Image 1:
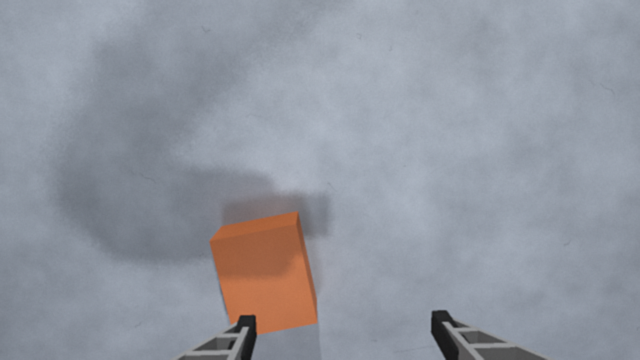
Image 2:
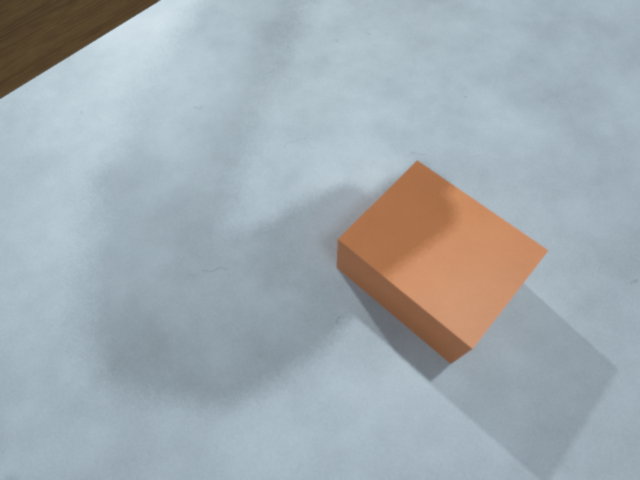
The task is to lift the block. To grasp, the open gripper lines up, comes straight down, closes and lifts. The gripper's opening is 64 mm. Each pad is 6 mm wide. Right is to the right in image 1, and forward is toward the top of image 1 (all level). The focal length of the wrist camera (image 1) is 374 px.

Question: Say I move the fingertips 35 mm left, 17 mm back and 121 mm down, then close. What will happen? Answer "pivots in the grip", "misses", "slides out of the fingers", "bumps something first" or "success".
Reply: bumps something first
